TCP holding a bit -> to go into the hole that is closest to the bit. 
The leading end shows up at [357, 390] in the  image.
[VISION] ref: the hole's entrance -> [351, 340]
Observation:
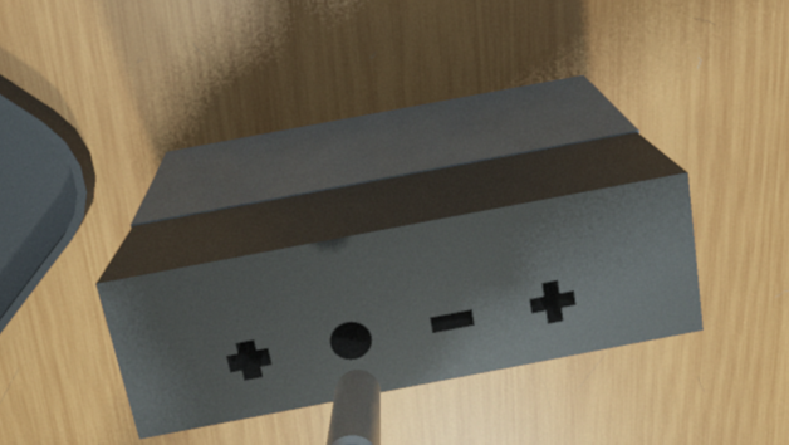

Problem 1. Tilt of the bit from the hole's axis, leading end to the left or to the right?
Right
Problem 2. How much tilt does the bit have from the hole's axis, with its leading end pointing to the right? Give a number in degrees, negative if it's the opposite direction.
2
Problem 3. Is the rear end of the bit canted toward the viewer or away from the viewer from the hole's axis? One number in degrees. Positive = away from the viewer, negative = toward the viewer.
-15
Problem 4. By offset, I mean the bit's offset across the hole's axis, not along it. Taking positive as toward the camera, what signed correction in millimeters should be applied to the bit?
+1 mm
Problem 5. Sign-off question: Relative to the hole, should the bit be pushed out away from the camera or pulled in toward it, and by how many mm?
In toward the camera, 1 mm
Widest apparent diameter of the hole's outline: 42 px
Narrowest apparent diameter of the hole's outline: 38 px
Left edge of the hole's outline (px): [329, 341]
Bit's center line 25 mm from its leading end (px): [354, 437]
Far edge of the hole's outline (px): [351, 359]
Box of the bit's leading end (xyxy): [339, 372, 375, 409]
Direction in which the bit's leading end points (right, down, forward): [-0.03, 0.03, 1.00]
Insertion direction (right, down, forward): [-0.07, -0.23, 0.97]
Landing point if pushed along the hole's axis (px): [356, 345]
